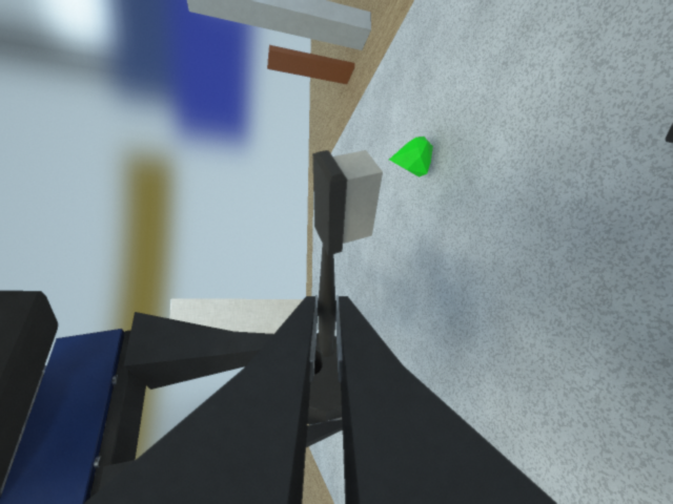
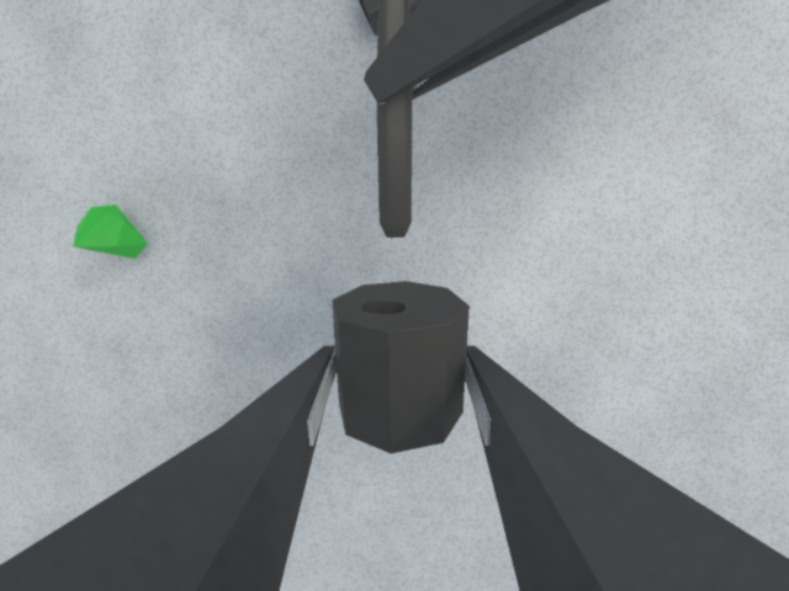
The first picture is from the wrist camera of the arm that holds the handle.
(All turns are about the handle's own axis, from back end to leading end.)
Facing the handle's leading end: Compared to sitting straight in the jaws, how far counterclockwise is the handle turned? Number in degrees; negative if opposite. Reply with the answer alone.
-21

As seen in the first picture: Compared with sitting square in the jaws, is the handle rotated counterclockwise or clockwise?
counterclockwise

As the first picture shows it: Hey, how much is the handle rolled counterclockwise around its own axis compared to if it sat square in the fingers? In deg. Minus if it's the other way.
21
